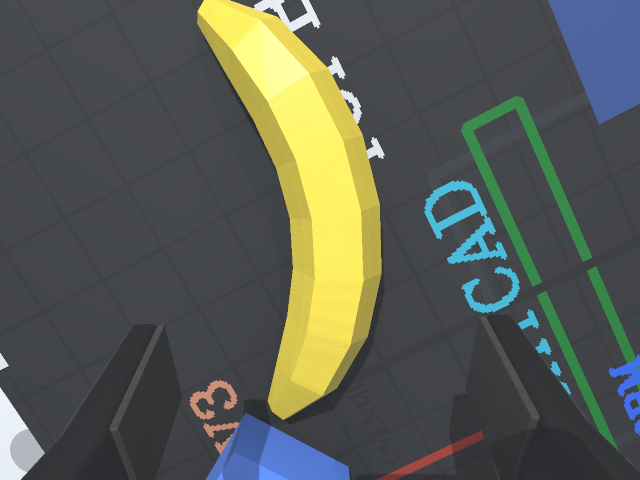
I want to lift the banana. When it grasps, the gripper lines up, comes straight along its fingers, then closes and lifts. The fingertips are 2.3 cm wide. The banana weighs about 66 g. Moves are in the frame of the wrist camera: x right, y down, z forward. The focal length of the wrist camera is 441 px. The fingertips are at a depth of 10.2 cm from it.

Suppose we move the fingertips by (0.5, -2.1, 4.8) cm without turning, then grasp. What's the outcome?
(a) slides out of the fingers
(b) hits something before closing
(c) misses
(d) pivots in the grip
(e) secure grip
e

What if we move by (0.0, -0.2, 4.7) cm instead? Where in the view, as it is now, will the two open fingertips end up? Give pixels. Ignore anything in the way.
(220, 317) and (423, 312)

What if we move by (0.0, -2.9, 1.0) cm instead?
(189, 239) and (459, 231)

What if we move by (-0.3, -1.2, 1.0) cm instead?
(174, 302) and (444, 294)

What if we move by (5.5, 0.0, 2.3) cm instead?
(393, 339) and (636, 333)
